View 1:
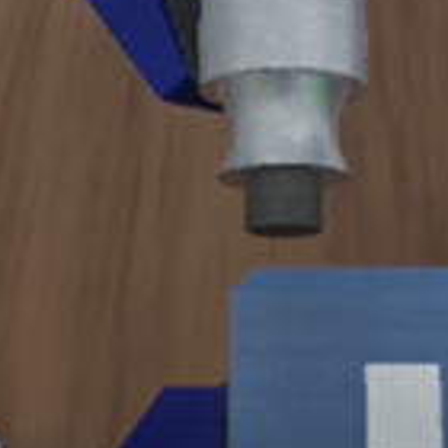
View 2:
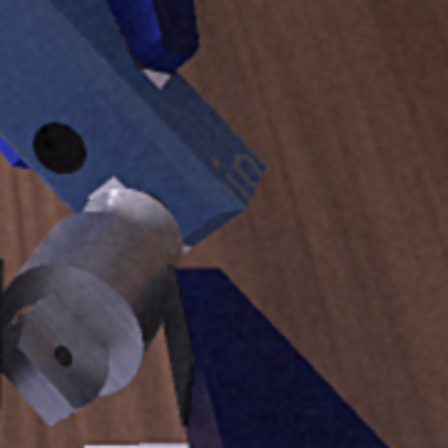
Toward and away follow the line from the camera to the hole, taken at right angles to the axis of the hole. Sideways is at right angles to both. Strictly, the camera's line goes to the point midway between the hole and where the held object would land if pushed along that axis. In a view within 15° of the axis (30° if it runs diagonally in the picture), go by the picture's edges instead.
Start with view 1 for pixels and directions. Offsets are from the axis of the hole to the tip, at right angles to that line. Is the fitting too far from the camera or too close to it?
Too far from the camera, by 13.0 mm.
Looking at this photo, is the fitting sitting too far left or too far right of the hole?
It's sitting too far left.
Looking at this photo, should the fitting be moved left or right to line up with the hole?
It should be moved right.
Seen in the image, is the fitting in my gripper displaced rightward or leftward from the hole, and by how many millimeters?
Leftward, 9.8 mm
